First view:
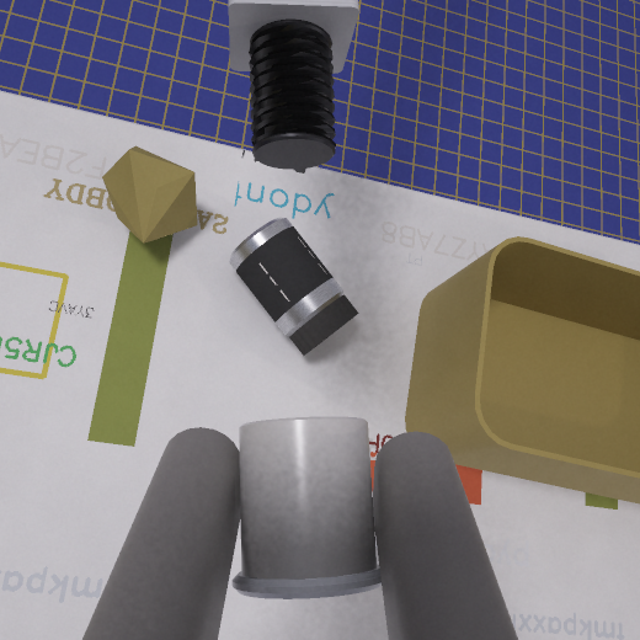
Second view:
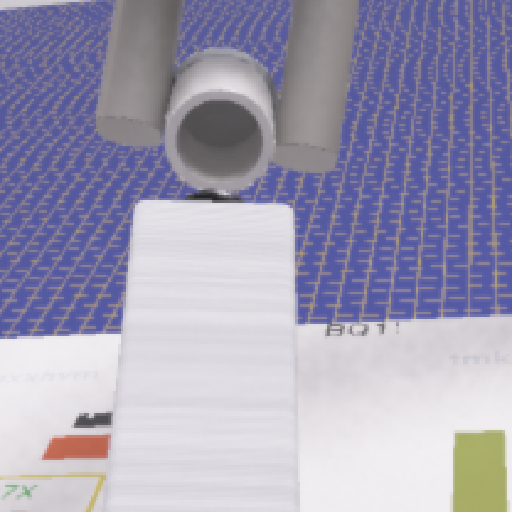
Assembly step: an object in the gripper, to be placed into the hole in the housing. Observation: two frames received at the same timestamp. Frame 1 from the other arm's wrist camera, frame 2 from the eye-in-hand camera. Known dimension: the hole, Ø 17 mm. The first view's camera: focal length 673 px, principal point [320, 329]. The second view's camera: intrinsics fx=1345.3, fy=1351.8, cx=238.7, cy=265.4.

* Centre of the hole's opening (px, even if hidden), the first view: [303, 423]
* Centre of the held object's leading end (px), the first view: [294, 155]
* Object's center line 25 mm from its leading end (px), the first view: [290, 28]
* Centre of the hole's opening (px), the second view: [219, 142]
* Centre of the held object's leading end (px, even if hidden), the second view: [214, 235]
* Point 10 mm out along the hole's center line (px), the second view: [218, 158]
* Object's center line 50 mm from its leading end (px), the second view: [209, 348]
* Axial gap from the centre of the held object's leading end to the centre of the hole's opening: 49.3 mm
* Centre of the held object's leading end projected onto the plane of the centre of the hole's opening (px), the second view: [218, 141]
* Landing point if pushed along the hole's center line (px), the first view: [305, 423]
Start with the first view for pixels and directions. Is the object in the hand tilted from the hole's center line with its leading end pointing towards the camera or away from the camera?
Away
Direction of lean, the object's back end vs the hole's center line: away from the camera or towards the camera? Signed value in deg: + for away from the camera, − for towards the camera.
-6
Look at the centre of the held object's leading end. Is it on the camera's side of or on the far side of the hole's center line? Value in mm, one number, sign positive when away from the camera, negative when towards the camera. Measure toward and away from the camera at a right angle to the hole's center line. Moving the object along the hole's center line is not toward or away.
-0.2
